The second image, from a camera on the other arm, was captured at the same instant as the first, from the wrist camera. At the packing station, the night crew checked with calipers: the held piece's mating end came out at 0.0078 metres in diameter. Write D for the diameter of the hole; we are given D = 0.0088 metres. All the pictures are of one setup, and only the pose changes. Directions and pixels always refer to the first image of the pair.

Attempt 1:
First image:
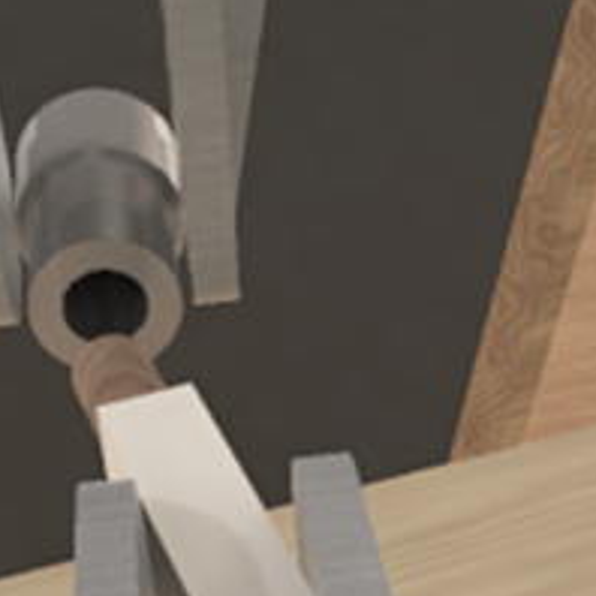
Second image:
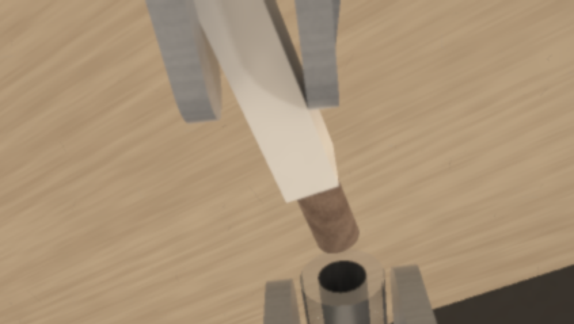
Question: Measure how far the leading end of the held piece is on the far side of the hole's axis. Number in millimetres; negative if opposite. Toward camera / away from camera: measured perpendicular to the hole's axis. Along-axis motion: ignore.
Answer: +3

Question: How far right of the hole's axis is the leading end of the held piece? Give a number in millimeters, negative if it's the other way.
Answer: 0

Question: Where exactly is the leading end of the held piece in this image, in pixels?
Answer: (109, 368)

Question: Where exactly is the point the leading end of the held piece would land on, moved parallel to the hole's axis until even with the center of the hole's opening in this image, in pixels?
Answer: (107, 336)

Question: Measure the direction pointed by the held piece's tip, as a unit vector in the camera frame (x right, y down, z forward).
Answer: [-0.33, -0.60, 0.73]

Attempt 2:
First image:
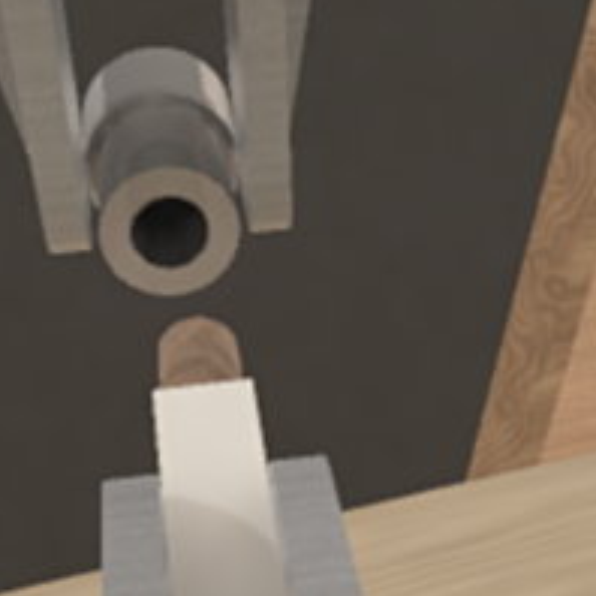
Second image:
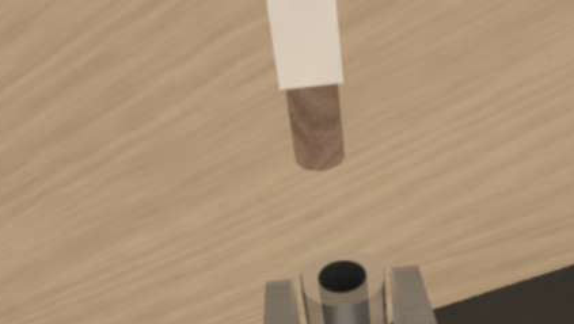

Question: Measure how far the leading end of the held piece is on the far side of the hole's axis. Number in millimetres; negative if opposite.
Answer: +1

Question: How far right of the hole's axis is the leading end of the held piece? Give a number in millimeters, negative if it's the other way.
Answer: +1

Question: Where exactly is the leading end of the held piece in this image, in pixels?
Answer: (197, 350)

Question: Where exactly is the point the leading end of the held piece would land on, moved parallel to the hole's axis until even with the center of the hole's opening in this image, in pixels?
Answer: (183, 237)

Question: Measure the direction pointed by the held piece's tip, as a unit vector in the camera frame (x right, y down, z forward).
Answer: [-0.10, -0.65, 0.75]

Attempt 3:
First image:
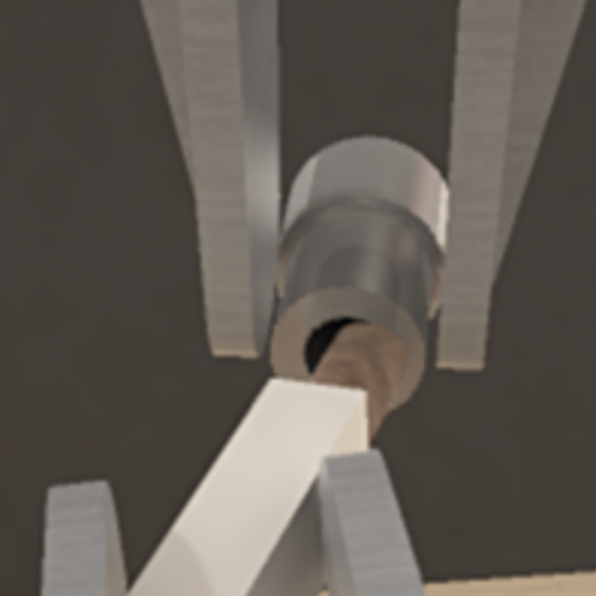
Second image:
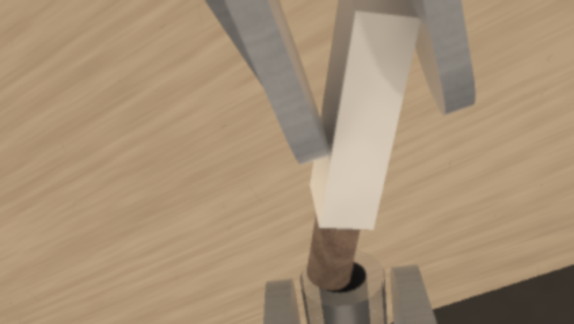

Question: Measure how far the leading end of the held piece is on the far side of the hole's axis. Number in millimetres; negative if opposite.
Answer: -1

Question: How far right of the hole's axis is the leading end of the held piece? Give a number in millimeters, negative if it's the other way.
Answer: +2

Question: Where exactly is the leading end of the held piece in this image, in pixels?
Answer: (372, 356)

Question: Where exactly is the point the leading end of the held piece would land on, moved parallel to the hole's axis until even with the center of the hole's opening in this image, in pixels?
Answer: (372, 350)

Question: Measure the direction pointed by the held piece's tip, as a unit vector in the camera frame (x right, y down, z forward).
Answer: [0.36, -0.61, 0.71]

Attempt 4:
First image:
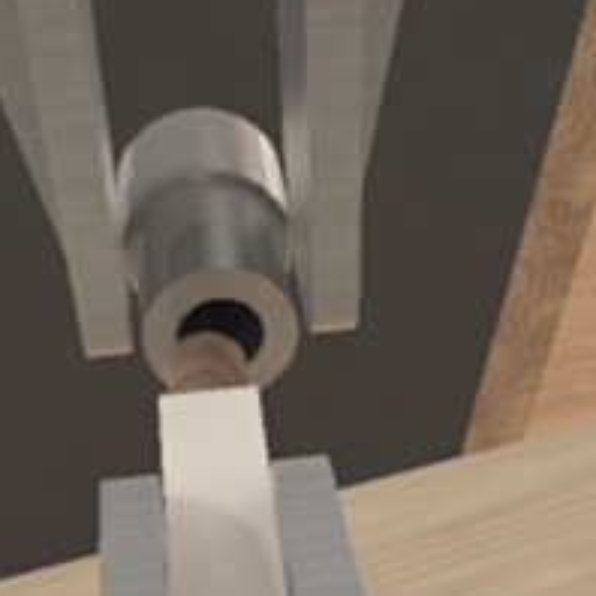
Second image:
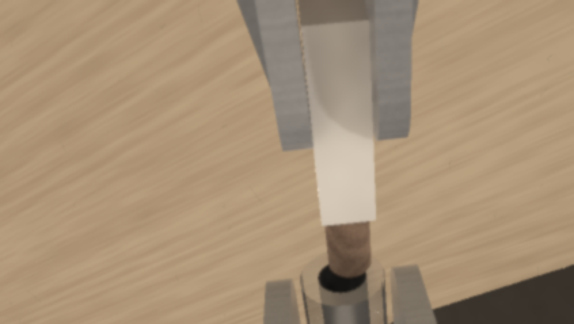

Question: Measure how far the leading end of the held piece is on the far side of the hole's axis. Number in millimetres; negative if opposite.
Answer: +3

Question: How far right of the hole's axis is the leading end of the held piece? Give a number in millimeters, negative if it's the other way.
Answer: -2

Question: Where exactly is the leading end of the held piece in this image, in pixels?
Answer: (206, 366)

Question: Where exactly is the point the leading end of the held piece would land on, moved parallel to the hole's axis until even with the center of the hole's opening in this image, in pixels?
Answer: (206, 363)

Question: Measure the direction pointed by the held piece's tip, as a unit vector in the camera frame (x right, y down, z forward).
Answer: [-0.07, -0.61, 0.79]
